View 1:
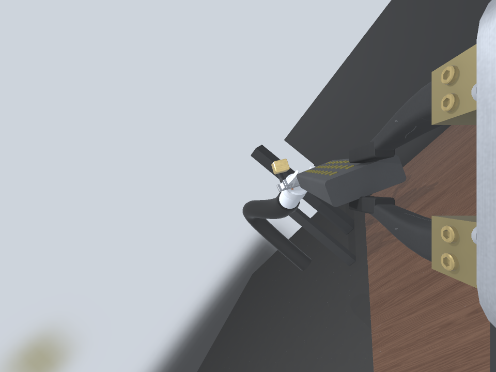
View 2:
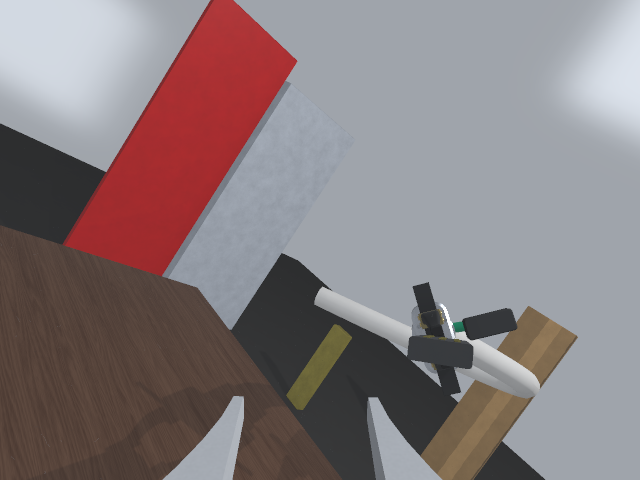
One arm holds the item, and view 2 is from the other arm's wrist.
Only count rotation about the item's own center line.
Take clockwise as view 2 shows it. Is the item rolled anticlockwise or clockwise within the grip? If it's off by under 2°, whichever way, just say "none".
clockwise
